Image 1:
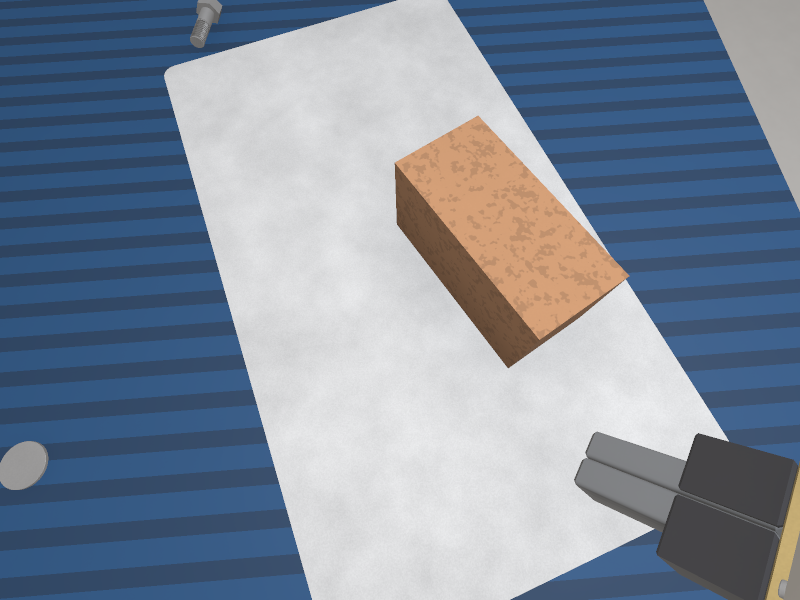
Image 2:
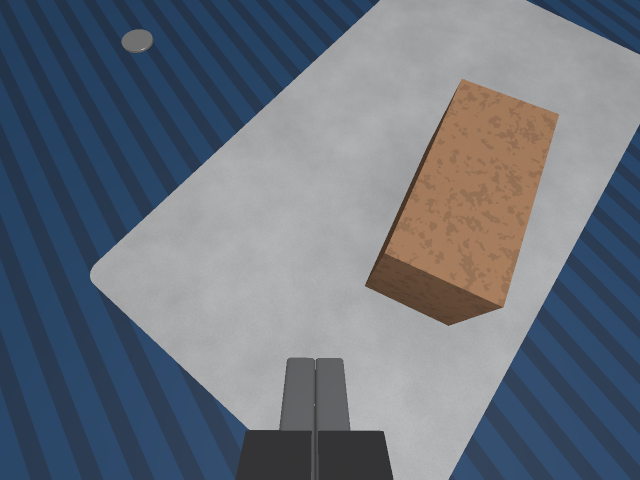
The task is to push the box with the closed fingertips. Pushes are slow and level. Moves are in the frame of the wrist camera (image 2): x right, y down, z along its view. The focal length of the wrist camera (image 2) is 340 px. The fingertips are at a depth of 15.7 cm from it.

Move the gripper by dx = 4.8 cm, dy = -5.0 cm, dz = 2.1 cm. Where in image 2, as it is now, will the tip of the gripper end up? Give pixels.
(406, 263)

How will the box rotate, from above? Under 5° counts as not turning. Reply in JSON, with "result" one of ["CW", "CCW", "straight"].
{"result": "straight"}
